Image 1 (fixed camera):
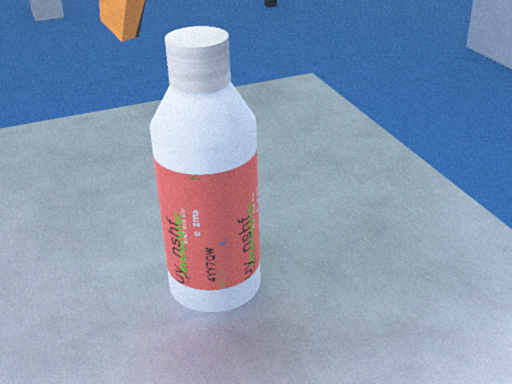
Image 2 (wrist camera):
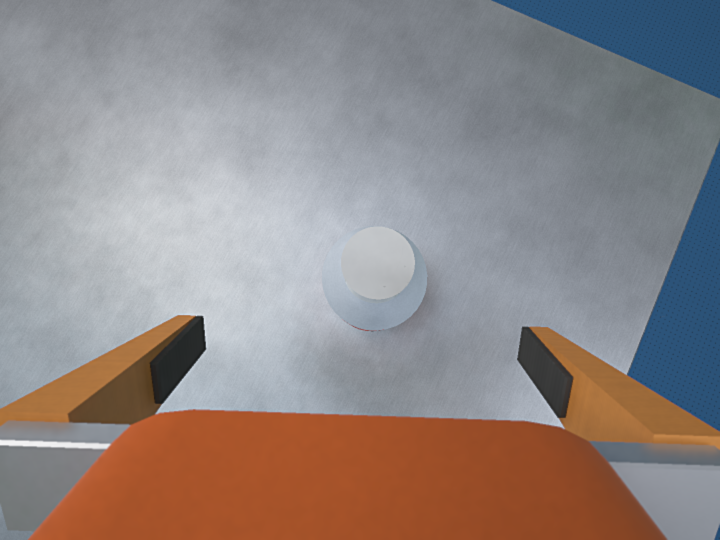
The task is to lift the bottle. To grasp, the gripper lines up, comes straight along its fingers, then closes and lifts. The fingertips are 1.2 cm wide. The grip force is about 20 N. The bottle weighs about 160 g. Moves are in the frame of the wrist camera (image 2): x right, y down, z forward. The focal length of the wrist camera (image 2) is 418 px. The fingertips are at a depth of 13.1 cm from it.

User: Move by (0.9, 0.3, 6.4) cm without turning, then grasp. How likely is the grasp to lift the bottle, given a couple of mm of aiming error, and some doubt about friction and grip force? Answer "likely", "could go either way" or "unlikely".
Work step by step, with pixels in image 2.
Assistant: Open fingertips: (275, 317) and (486, 324)
Their height above the table: 9.9 cm
Way in: clear.
The fingers overlap it by 0.8 cm from their tips.
They meet a corner or a slope.
That's too steep for friction to hold.
Answer: unlikely

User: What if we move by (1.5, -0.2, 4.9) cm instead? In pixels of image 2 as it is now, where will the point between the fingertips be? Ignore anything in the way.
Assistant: (396, 314)

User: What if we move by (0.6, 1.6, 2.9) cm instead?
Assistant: (376, 367)

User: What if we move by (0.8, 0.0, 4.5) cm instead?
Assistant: (380, 320)

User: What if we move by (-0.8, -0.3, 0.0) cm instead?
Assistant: (336, 328)
